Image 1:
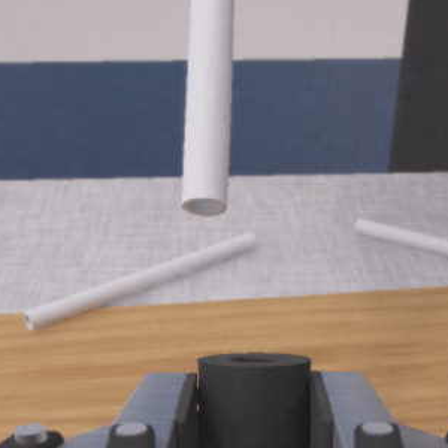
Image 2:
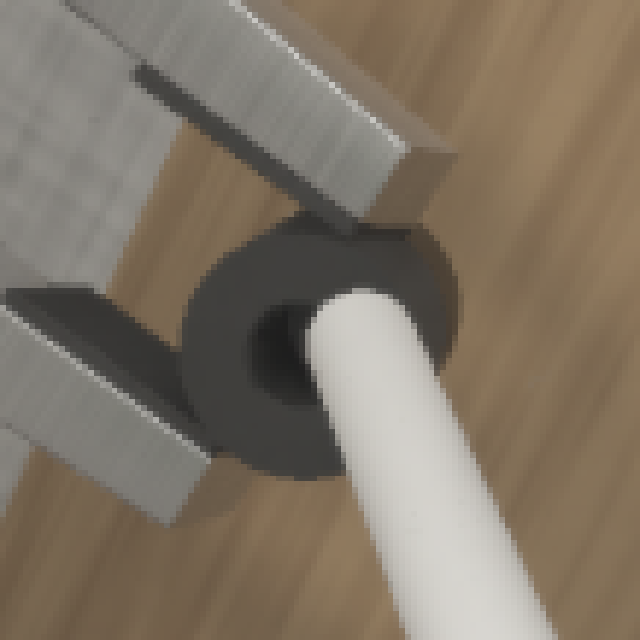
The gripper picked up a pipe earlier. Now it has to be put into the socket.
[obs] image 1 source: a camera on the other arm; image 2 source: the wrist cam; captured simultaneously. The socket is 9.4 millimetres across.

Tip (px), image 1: (204, 207)
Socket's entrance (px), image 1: (254, 359)
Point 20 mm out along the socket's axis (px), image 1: (253, 258)
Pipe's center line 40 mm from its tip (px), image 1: (211, 27)
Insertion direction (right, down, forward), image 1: [0.00, 0.98, 0.17]
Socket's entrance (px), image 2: (299, 358)
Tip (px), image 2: (361, 344)
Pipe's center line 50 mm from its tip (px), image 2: (461, 590)
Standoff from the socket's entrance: 30.3 mm
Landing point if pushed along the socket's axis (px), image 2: (401, 301)
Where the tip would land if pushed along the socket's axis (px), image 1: (207, 356)
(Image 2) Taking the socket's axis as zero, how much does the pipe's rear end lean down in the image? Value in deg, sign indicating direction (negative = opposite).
12
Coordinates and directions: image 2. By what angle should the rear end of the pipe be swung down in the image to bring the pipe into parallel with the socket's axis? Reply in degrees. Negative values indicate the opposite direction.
-12
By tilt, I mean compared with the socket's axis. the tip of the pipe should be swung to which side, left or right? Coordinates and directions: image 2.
right
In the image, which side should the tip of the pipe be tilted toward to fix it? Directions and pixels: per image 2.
Right
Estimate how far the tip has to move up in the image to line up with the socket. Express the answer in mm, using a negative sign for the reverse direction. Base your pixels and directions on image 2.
-5.2
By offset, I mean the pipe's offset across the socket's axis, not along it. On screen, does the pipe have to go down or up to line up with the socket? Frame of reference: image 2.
Down
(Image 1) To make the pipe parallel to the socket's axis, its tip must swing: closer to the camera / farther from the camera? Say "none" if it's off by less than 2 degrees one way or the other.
Farther
